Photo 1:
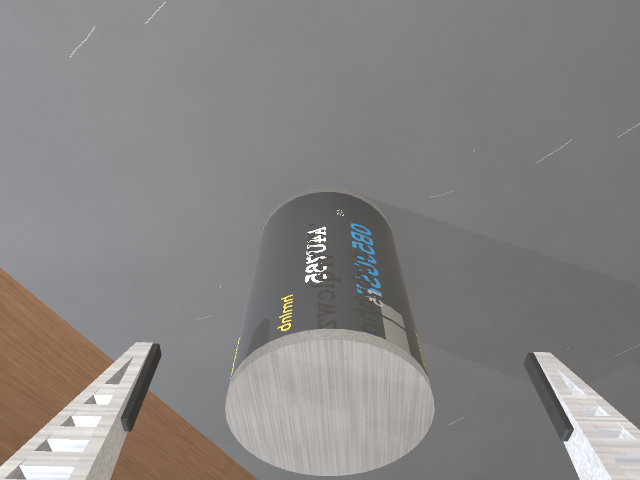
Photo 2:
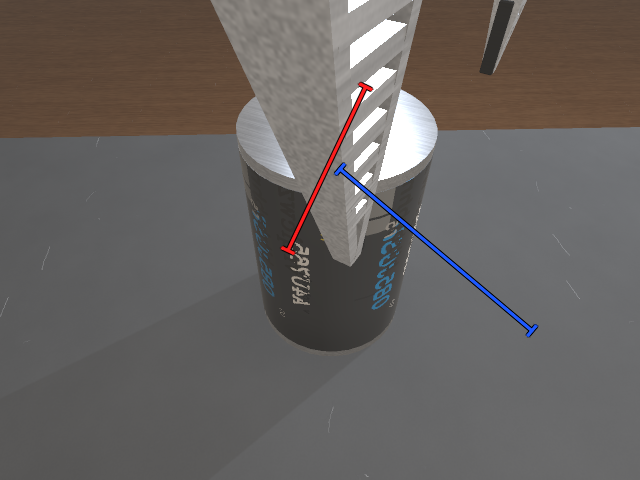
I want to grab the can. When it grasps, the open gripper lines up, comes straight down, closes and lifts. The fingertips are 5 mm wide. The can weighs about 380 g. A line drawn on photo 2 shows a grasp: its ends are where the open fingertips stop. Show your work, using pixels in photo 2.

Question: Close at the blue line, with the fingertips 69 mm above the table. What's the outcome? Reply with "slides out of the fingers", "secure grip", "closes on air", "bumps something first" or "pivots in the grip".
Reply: Open fingertips: (340, 169) and (531, 330)
Way in: a finger hits the can at (339, 90).
Answer: bumps something first
